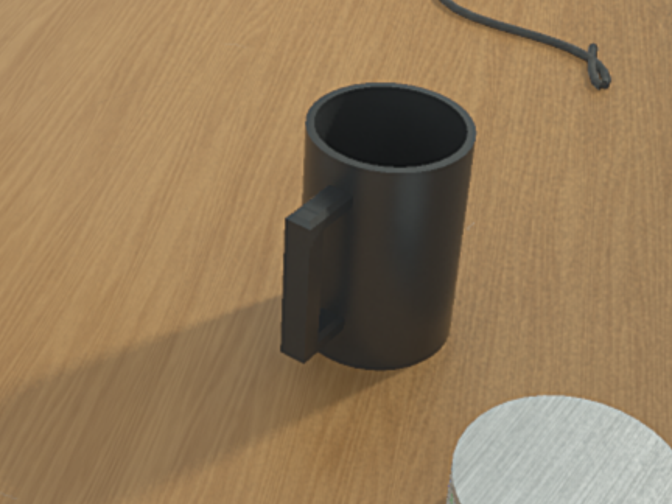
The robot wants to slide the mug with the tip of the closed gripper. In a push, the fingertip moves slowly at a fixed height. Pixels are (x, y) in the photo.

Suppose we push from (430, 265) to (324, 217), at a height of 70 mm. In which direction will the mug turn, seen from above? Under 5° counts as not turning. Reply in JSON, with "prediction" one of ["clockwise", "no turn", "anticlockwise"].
{"prediction": "clockwise"}
